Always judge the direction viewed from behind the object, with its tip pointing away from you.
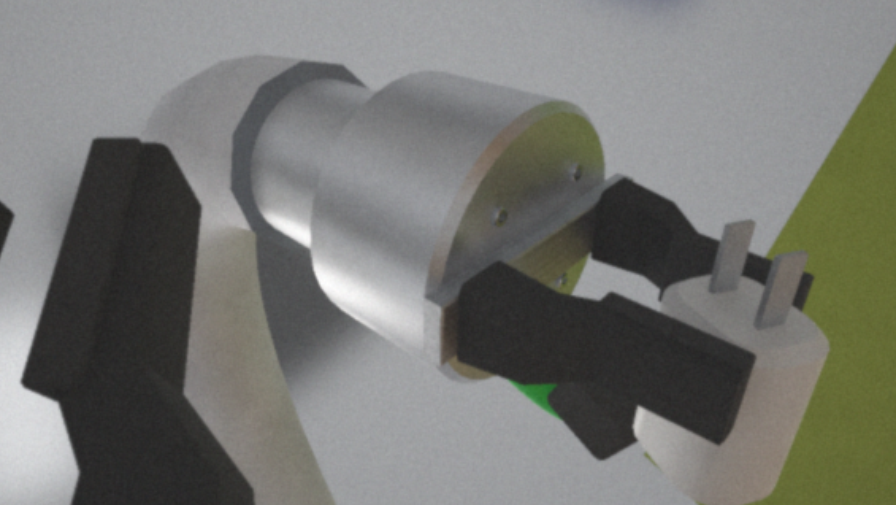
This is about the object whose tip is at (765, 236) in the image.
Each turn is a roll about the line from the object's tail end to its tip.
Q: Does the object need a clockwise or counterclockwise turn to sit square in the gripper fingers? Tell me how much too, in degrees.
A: clockwise, 29°
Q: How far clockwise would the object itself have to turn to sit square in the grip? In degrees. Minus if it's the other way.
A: 29
